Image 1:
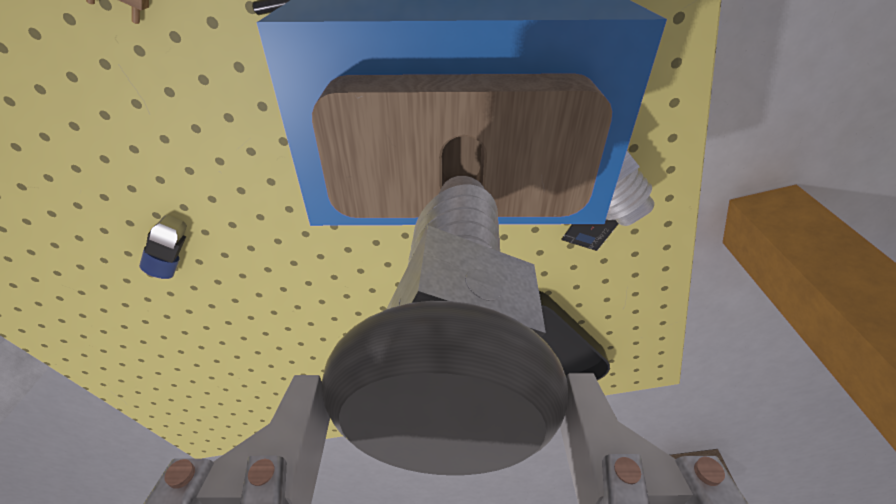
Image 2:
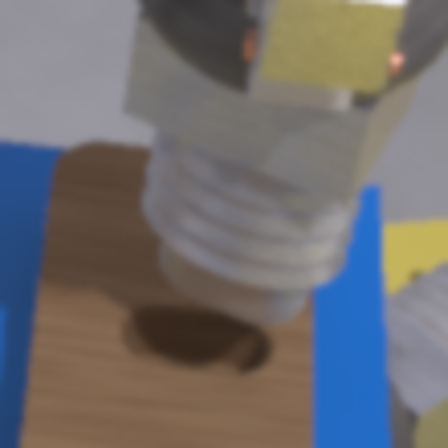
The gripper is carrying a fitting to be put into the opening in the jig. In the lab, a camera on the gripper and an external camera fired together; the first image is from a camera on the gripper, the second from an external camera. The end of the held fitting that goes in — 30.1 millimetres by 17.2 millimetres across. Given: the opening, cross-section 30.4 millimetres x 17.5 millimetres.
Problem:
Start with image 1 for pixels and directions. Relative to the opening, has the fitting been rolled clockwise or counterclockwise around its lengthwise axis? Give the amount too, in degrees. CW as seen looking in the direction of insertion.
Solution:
23° clockwise
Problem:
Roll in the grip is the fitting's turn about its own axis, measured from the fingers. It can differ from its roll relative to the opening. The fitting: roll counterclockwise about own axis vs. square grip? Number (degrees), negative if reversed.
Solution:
-23
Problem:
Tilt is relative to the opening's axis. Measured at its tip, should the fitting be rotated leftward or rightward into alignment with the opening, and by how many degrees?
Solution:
Leftward, 4°
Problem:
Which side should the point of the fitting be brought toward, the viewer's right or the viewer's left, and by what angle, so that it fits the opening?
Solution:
The viewer's left, 4°
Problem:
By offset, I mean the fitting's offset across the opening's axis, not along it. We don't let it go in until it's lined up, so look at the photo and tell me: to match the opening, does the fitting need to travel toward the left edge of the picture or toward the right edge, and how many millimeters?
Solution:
Toward the right edge, 3.7 mm
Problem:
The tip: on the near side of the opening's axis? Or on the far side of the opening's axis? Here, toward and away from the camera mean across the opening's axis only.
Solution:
Far side
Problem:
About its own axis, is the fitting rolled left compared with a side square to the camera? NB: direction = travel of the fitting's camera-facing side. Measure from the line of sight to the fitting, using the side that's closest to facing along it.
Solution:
No
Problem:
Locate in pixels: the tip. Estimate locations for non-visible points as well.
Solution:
[455, 207]
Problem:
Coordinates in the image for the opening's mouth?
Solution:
[462, 171]
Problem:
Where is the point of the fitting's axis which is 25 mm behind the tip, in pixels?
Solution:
[453, 248]
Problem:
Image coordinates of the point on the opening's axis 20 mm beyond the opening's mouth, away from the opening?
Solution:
[464, 197]
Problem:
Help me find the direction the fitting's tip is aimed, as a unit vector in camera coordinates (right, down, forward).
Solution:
[0.06, -0.64, 0.77]
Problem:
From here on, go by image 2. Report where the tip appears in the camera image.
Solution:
[232, 280]
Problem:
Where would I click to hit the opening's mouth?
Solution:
[196, 335]
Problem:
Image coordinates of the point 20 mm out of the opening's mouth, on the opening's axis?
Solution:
[210, 265]
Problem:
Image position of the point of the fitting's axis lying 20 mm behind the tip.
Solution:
[246, 210]
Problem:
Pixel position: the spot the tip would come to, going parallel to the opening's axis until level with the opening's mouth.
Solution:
[218, 350]
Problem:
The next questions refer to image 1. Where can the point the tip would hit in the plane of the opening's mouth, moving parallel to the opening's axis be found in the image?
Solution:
[454, 180]
